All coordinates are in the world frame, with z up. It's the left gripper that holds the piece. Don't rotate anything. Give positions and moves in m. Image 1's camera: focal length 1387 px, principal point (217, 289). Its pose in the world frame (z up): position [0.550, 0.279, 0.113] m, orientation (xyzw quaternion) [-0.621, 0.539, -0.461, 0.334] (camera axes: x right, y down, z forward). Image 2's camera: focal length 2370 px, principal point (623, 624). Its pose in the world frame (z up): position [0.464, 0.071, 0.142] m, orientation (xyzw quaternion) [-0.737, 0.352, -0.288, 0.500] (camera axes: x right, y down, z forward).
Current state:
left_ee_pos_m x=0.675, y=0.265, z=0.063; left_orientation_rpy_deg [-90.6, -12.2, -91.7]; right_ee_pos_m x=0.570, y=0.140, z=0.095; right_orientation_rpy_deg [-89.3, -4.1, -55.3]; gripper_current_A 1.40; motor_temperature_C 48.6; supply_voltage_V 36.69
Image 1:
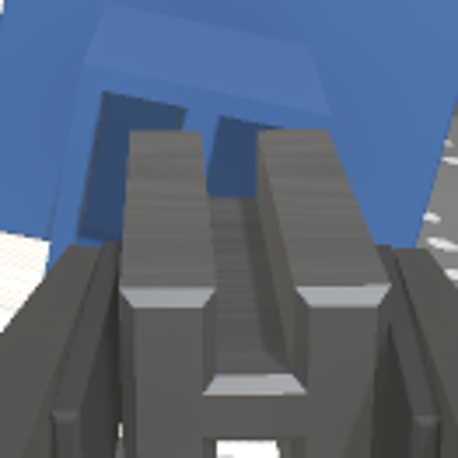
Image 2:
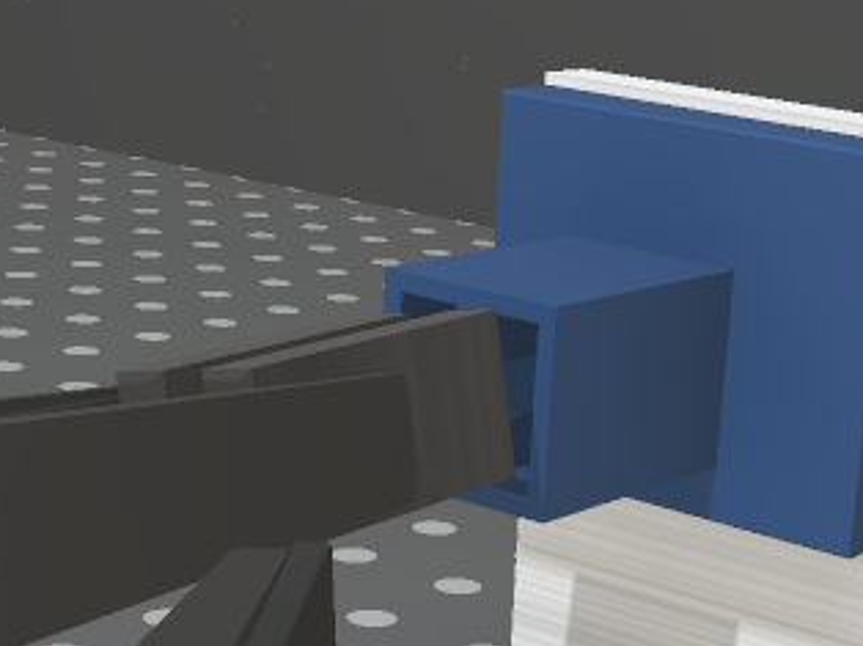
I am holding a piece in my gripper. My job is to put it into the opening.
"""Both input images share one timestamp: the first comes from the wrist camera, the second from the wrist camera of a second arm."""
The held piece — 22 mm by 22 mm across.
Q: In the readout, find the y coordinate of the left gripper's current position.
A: 0.265 m

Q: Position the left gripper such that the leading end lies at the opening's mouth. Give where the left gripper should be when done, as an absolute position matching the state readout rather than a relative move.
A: x=0.685, y=0.270, z=0.060

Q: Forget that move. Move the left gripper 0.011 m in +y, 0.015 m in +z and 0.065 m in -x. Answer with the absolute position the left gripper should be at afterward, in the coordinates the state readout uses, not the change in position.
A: x=0.610, y=0.276, z=0.078
